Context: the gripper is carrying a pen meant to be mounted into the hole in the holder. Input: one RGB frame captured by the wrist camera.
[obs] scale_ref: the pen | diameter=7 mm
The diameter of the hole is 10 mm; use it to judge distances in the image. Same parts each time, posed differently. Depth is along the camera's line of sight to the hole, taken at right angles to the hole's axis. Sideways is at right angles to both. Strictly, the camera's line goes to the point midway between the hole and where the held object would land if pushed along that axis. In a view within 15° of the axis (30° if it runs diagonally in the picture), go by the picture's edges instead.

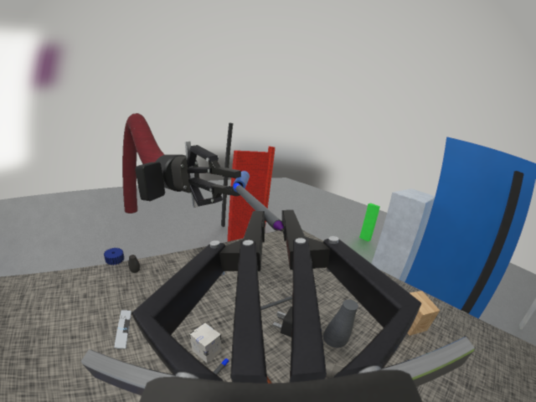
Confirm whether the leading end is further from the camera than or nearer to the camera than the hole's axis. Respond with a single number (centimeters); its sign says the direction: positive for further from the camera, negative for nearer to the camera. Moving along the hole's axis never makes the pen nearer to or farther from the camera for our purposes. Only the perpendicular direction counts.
-0.3

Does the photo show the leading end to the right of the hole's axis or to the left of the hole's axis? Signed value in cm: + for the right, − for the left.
-0.2

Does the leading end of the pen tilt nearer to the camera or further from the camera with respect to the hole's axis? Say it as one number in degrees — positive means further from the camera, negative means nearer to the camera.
12

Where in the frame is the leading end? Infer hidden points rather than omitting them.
(236,186)

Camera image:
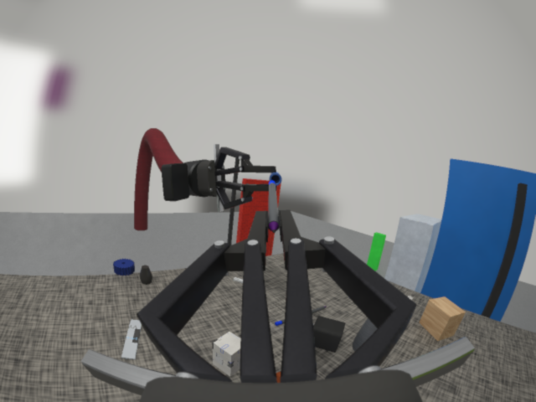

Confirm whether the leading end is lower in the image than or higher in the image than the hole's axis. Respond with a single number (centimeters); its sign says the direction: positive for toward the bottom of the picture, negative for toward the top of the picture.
0.4

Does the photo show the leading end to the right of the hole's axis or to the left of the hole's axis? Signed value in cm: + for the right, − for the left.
-0.4

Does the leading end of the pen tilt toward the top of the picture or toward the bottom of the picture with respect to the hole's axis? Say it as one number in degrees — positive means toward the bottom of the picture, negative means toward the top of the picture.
-8

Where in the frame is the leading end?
(272,183)

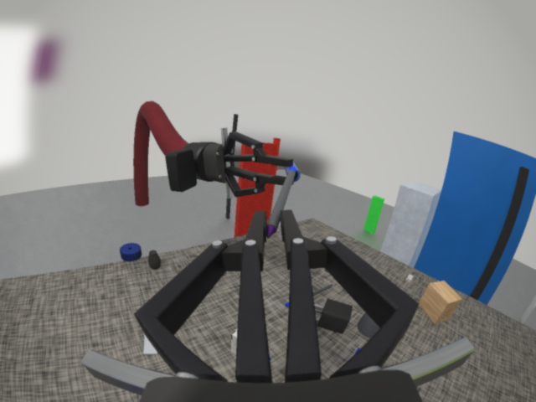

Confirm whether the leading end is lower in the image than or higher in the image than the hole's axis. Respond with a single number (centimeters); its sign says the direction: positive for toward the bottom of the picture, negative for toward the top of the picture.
-0.7

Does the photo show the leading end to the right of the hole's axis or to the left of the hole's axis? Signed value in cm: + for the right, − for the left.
-0.1

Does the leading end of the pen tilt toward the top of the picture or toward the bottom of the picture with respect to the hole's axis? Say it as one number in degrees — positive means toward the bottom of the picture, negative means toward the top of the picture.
-6

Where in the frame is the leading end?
(293,169)

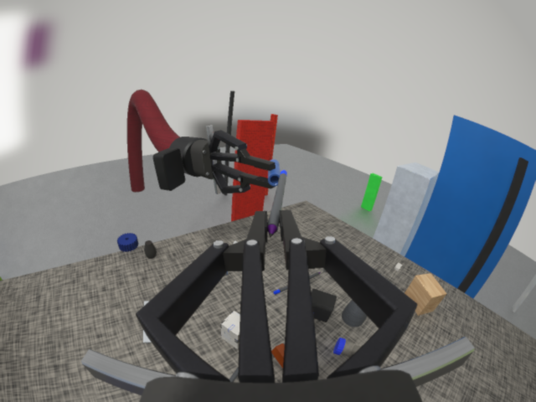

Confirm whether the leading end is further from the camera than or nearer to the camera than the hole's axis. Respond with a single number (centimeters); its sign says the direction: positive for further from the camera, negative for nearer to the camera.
-0.7

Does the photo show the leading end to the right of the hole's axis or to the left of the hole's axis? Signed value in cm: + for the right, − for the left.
1.1

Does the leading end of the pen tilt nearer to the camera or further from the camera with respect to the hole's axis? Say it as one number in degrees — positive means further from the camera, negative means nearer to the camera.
4

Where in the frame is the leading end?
(283,173)

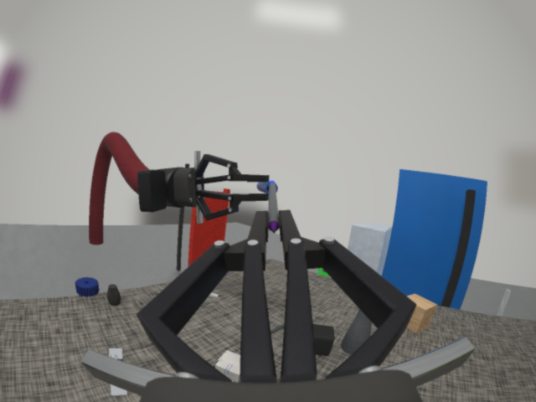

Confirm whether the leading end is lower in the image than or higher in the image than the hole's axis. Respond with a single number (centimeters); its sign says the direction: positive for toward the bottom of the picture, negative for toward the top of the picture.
-0.6

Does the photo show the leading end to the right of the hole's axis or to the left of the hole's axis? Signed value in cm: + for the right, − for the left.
-0.1

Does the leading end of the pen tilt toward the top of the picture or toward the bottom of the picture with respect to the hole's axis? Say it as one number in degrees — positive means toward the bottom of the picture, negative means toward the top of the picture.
-10

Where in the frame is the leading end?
(272,183)

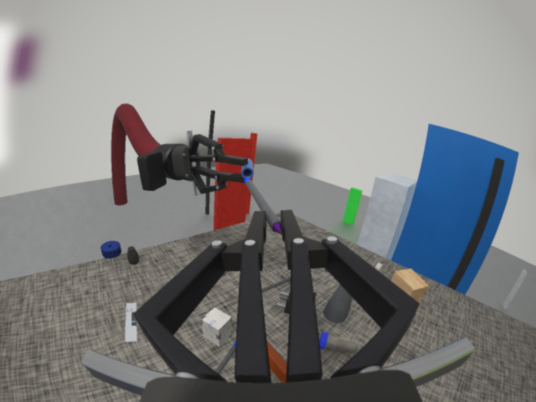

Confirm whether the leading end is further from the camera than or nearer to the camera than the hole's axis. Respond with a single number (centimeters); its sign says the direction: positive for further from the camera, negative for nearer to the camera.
0.0

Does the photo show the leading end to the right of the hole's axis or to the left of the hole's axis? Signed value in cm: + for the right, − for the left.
0.0

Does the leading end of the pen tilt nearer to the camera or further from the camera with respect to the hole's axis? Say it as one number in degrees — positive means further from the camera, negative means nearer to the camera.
3

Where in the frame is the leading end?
(247,180)

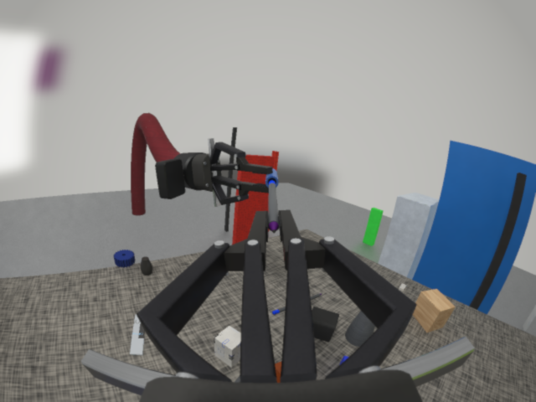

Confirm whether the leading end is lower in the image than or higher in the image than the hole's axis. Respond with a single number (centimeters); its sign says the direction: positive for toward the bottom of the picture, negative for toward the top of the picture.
0.0

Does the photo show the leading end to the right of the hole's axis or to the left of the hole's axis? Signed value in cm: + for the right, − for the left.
0.0

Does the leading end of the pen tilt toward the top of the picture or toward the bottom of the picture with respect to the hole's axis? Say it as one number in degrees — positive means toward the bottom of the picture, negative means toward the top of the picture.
0

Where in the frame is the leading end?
(272,183)

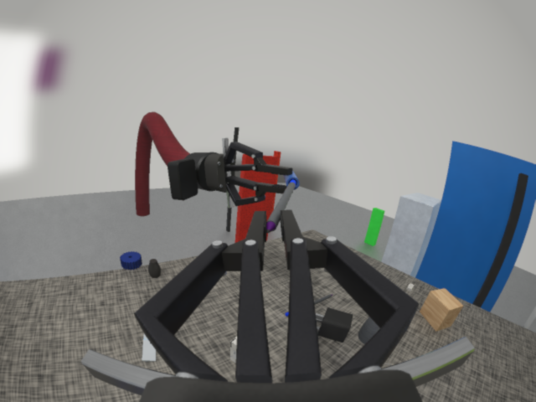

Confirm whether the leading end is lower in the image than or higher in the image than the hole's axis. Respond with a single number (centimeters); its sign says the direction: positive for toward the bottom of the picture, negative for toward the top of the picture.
-0.2

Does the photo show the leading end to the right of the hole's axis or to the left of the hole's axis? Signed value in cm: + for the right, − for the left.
0.0

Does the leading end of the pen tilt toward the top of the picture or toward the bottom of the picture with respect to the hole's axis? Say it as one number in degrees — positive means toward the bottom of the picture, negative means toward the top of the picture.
-1

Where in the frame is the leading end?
(293,182)
